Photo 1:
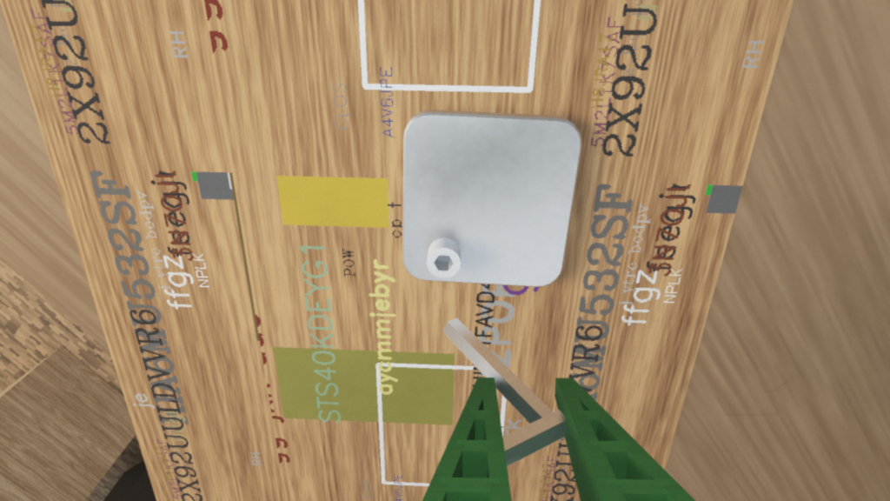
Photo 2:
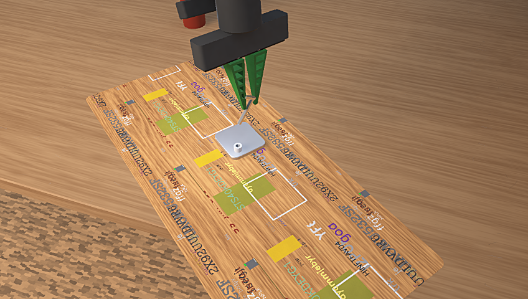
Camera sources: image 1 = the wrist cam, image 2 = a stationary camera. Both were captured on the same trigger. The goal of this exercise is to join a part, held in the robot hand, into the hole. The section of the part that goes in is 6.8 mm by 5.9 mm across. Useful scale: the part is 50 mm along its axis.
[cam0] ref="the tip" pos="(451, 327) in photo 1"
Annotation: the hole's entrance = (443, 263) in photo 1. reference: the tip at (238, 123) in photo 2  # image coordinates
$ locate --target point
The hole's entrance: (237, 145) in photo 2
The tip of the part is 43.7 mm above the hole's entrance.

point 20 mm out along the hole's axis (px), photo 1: (441, 288)
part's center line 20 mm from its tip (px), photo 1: (488, 364)
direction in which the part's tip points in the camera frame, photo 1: [-0.49, -0.42, 0.76]
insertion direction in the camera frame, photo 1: [0.05, -0.43, 0.90]
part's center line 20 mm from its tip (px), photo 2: (244, 112)
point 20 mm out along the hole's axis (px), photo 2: (237, 136)
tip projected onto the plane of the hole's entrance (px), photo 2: (240, 144)
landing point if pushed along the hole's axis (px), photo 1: (454, 263)
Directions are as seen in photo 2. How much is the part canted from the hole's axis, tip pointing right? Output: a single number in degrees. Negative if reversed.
-29
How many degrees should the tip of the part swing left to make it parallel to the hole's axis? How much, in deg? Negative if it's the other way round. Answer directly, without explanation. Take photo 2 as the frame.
-29
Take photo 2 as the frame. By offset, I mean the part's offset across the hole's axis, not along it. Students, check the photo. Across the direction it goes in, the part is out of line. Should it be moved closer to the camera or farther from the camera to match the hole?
Closer
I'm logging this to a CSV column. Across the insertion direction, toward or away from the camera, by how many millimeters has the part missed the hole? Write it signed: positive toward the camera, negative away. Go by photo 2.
-2.1
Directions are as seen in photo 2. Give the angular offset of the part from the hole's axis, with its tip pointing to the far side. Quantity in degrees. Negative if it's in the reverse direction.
-15
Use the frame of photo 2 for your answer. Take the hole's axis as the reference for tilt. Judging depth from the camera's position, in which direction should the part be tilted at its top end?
Toward the camera's position
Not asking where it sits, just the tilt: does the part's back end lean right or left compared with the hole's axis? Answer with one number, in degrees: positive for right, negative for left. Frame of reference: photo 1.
32
